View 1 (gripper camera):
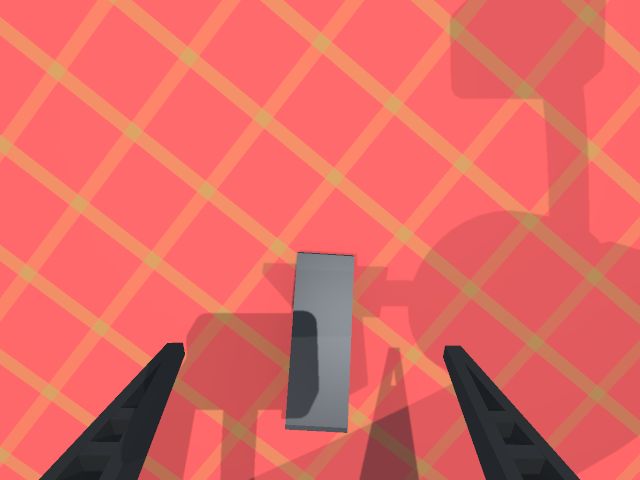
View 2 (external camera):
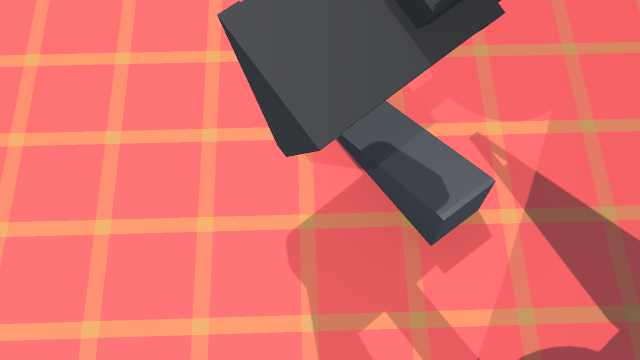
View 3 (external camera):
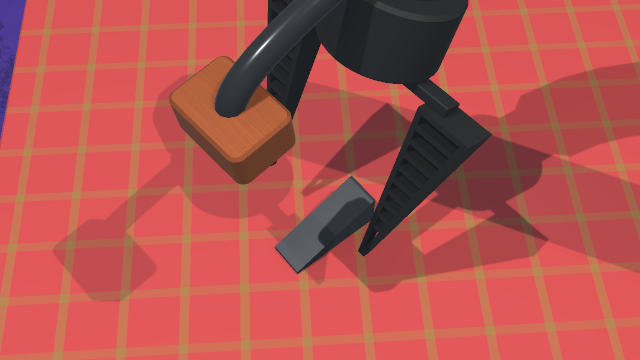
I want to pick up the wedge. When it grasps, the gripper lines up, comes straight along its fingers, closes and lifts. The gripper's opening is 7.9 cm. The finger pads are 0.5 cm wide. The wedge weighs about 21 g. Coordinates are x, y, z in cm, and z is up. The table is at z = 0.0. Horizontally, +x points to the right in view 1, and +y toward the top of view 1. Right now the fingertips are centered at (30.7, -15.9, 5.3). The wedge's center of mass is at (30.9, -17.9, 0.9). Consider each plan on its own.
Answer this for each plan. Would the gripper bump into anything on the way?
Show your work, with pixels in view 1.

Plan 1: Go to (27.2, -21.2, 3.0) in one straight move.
Path of the gripper's tip: (314, 349) to (221, 461)
Height above the table: 5.3 cm to 3.0 cm
Nothing is in the way.
Answer: No.

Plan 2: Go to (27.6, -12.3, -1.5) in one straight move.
Path of the gripper's tip: (314, 349) to (246, 218)
Height above the table: 5.3 cm to -1.5 cm
After 6.5 cm, a finger hits the table at (357, 244).
Answer: Yes.

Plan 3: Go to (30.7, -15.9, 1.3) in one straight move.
Path of the gripper's tip: (314, 349) to (314, 311)
Height above the table: 5.3 cm to 1.3 cm
Nothing is in the way.
Answer: No.
